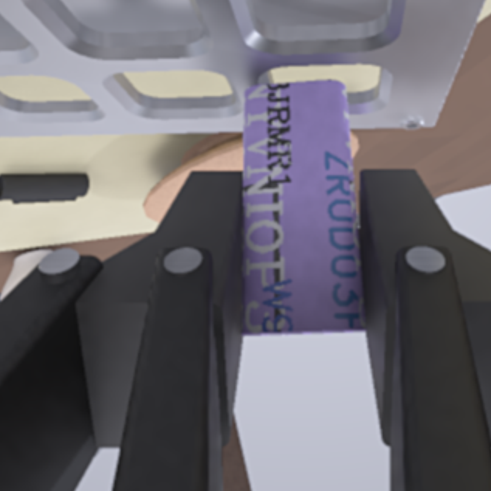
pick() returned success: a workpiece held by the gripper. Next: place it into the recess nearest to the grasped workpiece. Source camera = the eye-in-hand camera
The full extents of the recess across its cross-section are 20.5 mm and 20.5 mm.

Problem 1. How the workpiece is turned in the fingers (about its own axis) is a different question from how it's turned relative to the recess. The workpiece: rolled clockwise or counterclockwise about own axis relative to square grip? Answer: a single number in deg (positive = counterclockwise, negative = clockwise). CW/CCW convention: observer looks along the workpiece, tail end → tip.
5.9
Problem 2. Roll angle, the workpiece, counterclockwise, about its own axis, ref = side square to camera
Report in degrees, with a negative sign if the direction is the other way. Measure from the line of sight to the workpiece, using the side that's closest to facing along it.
5.7
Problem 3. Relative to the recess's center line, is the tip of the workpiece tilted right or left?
left
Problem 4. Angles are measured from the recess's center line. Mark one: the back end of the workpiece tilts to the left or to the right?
right
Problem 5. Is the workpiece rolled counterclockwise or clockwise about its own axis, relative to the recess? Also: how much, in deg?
2.1° counterclockwise
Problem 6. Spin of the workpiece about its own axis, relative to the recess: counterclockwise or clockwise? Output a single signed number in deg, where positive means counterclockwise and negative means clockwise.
2.1
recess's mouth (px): (325, 93)
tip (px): (298, 100)
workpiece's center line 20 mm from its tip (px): (302, 211)
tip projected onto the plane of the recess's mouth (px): (298, 93)
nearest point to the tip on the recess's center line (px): (326, 99)
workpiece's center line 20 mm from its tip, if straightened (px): (298, 211)
